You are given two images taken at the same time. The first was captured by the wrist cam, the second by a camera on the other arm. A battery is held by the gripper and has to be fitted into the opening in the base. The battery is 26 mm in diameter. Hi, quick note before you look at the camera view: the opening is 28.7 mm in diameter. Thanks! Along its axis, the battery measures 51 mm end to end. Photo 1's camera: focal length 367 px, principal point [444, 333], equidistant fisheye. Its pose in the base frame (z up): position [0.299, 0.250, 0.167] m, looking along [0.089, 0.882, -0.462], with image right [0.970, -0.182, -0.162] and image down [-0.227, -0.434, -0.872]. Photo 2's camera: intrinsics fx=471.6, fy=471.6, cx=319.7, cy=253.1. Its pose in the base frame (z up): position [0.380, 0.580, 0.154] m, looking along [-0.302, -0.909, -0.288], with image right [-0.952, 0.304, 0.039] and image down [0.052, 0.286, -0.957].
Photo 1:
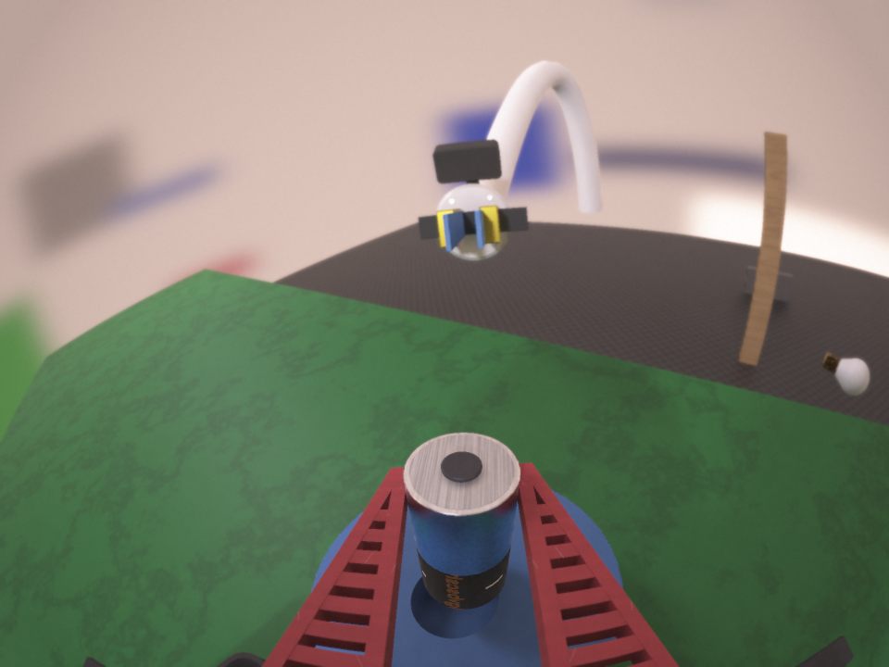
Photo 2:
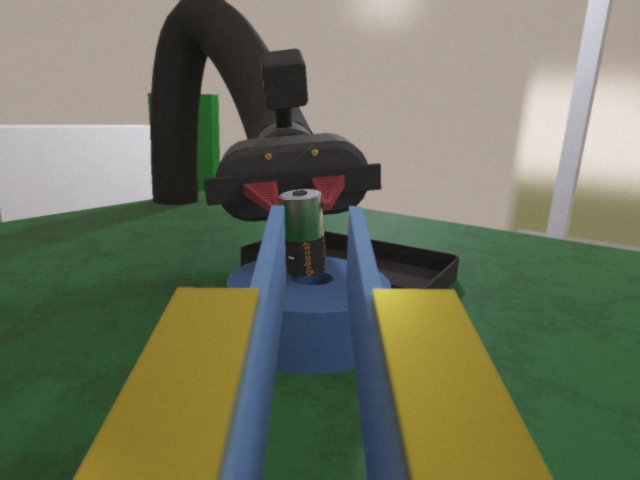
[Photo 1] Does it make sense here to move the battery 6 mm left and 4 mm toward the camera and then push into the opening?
No. Tilt the battery's tail end 7.2° left, pivoting on its lower end. Then make that move, and slide it straight in.
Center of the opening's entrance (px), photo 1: [454, 599]
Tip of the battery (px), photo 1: [464, 574]
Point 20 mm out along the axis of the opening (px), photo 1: [443, 576]
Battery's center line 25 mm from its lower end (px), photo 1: [463, 531]
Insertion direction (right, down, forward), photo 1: [0.16, 0.87, 0.46]
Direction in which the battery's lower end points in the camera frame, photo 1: [0.05, 0.91, 0.41]
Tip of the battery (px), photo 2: [306, 269]
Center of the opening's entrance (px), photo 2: [311, 277]
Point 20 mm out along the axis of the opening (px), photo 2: [312, 248]
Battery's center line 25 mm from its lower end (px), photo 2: [303, 232]
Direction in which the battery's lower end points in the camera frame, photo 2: [0.07, 0.93, 0.36]
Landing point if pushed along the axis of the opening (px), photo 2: [305, 280]
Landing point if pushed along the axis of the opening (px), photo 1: [467, 583]
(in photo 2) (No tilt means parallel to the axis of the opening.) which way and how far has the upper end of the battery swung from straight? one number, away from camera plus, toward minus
-4.3°
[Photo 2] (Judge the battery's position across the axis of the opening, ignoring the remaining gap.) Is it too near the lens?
Yes
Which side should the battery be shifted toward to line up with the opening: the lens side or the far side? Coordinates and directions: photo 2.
the far side
